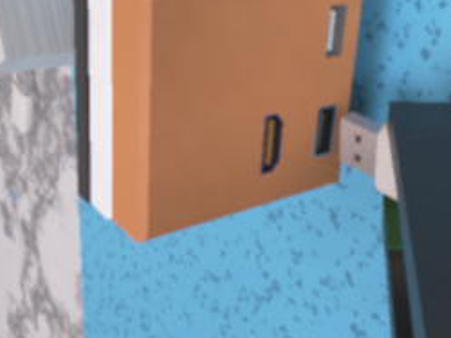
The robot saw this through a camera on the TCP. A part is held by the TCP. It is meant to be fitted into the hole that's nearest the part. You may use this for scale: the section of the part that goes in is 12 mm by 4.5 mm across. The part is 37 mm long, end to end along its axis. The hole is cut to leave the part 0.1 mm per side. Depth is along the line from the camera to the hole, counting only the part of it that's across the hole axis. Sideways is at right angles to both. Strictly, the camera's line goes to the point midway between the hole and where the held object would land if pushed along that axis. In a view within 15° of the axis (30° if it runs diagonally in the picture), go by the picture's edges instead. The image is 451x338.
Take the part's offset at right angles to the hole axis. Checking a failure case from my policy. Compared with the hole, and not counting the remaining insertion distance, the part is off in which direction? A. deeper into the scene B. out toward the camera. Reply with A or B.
B
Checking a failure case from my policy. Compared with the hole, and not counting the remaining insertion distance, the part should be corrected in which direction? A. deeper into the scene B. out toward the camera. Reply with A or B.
A
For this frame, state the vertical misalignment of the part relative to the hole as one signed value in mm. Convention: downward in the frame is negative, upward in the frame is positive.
+1.3 mm
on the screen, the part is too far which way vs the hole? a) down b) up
b
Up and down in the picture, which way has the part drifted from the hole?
Up
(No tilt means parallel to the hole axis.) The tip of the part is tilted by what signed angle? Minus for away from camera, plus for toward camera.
+7°
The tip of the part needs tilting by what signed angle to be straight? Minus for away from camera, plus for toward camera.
-7°
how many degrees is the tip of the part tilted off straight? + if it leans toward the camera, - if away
+7°
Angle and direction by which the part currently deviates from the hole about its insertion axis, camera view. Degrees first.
10° counterclockwise
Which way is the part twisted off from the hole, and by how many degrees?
Counterclockwise, 10°
